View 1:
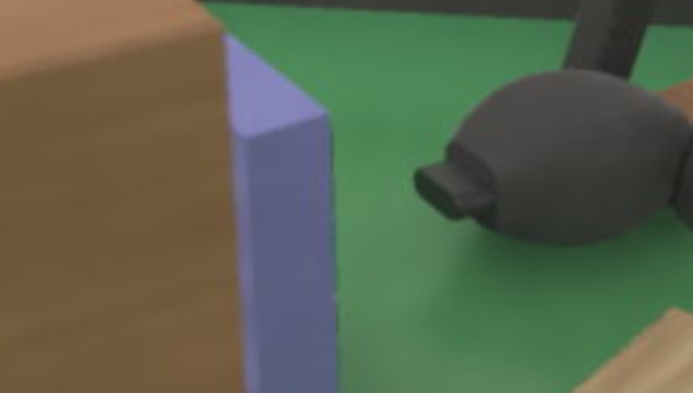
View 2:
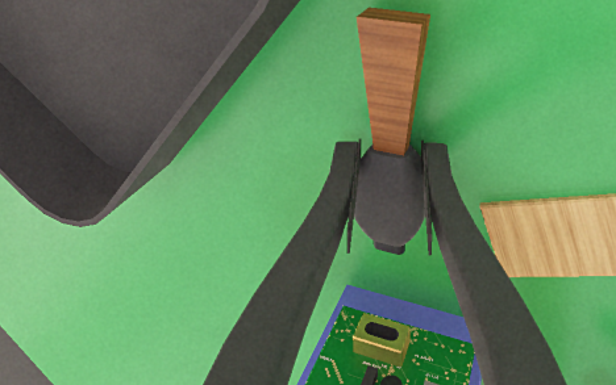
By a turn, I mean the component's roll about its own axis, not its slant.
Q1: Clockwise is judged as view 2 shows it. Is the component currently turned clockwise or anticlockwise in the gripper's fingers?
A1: clockwise
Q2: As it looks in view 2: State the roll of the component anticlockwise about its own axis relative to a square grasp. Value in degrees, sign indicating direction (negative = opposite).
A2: -18
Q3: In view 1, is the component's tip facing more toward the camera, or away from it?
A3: toward
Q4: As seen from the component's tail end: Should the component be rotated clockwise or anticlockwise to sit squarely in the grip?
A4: anticlockwise
